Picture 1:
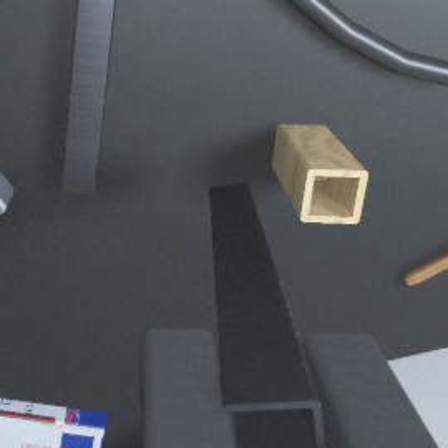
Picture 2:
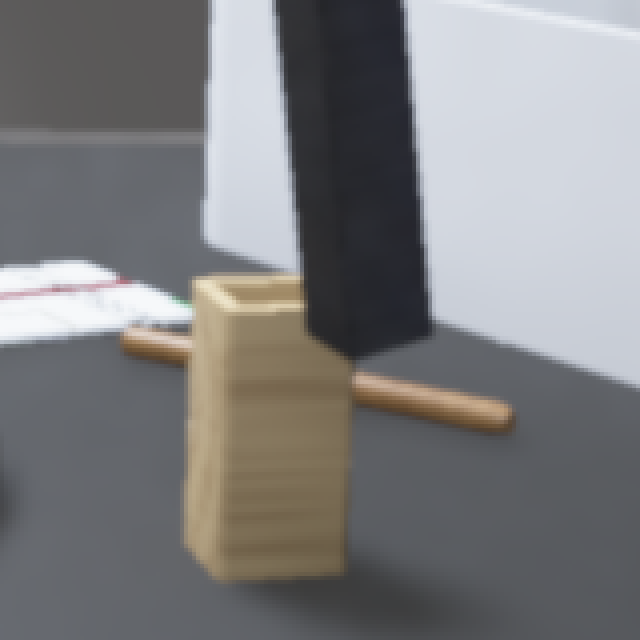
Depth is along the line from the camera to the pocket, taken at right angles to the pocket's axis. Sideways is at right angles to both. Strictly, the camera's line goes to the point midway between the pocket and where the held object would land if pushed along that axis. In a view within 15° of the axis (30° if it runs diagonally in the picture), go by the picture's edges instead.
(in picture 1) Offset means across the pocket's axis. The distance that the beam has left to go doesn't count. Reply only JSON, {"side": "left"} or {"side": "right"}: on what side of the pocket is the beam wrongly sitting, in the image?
{"side": "left"}
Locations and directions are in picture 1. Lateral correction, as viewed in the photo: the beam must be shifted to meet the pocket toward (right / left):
Right
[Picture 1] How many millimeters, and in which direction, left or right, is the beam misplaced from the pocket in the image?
23 mm, left
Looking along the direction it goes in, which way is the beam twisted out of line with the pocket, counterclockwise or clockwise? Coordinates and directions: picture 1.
It's twisted 11° counterclockwise out of line.
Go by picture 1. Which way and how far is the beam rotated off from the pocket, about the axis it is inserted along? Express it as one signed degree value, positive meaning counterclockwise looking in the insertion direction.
+11°
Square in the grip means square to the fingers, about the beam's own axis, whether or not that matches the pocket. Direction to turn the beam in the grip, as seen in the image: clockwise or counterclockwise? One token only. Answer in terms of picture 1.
clockwise
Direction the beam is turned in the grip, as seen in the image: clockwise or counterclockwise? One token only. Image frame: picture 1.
counterclockwise
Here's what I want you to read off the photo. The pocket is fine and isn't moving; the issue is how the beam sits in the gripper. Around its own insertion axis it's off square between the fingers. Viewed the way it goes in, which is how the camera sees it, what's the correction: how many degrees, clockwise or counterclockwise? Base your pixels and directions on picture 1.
11 degrees clockwise
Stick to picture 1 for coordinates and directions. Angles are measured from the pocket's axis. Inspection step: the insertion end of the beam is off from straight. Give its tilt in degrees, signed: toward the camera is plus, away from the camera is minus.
-12°
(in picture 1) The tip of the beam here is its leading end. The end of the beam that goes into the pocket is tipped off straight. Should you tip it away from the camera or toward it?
toward
